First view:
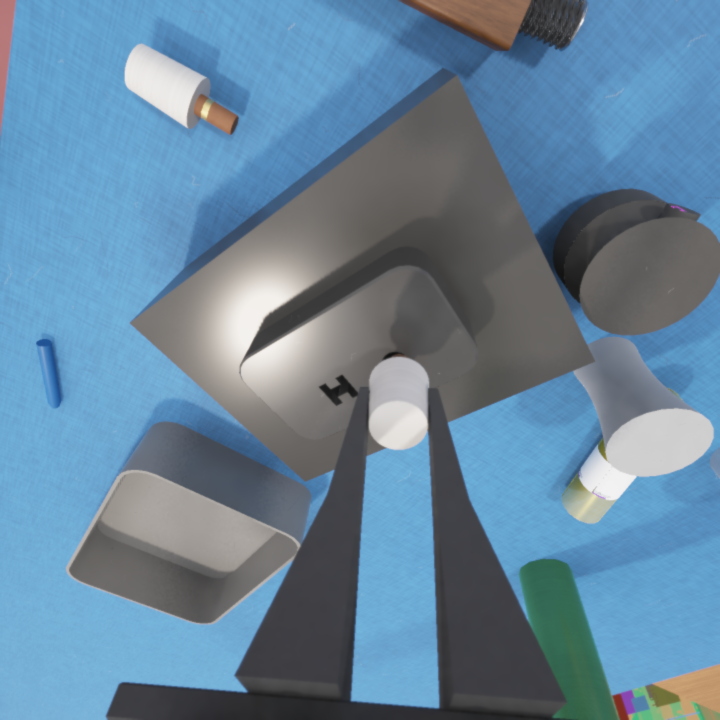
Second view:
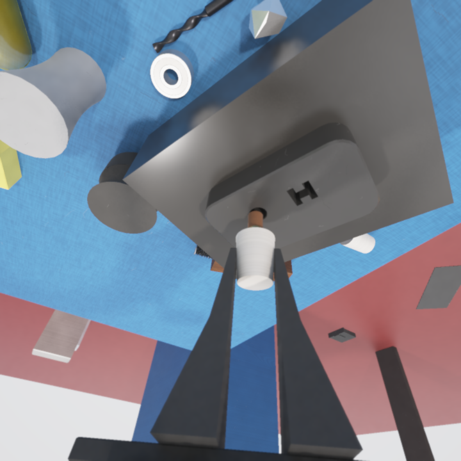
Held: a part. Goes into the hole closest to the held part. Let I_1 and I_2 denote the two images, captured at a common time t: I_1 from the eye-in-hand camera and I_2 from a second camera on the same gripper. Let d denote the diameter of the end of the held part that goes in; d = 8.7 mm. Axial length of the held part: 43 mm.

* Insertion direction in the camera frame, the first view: [0.08, -0.58, 0.81]
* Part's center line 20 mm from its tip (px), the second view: (255, 244)
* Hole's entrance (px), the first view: (395, 362)

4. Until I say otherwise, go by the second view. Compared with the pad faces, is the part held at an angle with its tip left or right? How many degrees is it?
0.3 degrees left
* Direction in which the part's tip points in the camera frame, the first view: [0.09, -0.44, 0.89]

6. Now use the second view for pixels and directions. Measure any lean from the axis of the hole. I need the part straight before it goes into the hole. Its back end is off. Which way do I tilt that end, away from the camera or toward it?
Toward the camera.
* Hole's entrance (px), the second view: (258, 214)
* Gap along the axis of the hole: 0.8 mm
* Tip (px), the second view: (255, 215)
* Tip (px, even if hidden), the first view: (399, 363)

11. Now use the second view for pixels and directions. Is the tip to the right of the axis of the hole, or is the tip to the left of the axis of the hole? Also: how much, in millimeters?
1.7 mm left

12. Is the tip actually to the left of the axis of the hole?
Yes
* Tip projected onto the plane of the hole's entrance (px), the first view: (399, 362)
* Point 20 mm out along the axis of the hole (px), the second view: (258, 239)
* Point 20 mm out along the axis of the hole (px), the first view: (394, 394)
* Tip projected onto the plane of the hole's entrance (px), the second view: (255, 214)

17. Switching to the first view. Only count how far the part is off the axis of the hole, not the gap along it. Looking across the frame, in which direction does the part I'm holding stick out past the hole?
To the right.

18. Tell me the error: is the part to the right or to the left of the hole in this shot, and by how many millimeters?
To the right, 1.7 millimeters

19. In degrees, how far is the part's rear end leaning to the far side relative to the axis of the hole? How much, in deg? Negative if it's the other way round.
-9.4

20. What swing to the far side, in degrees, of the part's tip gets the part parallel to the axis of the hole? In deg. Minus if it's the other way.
-9.4
